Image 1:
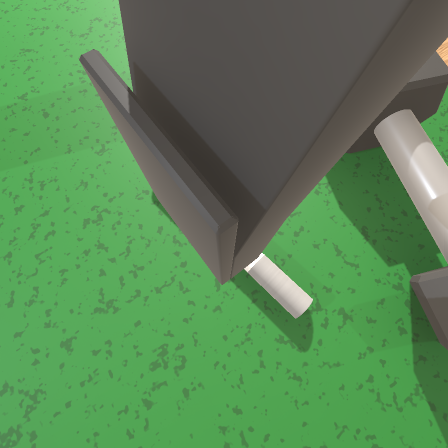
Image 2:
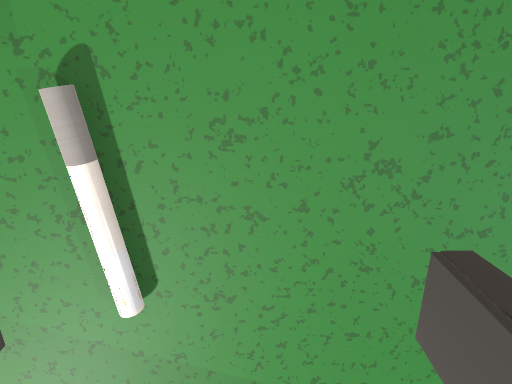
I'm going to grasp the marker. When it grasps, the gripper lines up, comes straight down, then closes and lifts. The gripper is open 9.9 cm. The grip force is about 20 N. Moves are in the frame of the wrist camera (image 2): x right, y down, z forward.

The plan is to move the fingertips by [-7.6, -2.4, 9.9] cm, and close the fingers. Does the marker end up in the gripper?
No

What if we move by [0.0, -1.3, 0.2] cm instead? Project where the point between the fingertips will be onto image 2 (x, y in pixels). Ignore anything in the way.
[210, 241]

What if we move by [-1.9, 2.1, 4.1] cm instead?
[170, 322]

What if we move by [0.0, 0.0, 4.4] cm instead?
[225, 261]
